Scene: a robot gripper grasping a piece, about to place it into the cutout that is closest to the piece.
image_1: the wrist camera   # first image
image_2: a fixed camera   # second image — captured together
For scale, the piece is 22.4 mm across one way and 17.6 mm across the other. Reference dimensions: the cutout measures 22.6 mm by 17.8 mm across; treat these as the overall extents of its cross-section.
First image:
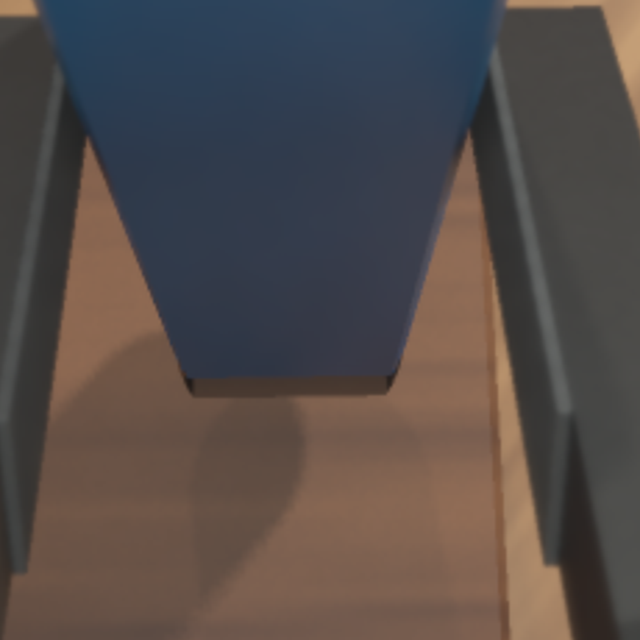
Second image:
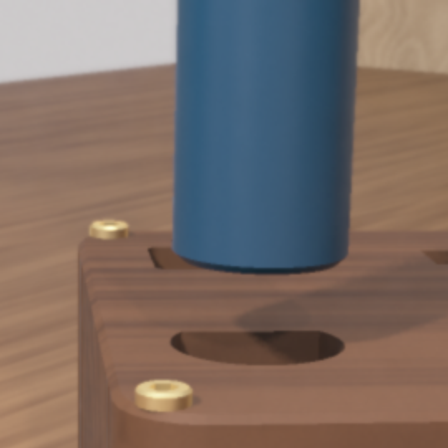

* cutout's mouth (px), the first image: (288, 329)
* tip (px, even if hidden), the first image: (288, 308)
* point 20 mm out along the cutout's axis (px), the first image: (287, 289)
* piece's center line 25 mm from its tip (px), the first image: (285, 249)
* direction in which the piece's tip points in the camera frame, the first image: [0.02, 0.31, 0.95]
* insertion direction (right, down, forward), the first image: [0.02, 0.31, 0.95]
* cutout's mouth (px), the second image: (257, 343)
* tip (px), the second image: (259, 258)
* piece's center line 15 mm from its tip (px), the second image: (263, 141)
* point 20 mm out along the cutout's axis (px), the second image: (261, 189)
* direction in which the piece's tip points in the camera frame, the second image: [-0.03, 0.96, 0.27]
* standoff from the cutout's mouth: 11 mm
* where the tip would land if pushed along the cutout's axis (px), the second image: (257, 343)
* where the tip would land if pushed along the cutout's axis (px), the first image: (288, 330)
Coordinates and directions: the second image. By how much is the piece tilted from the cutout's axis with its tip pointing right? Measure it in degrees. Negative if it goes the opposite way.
0
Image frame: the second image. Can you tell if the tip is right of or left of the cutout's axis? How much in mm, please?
0 mm
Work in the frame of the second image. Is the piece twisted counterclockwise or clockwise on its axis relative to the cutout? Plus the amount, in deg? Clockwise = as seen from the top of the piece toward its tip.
0°
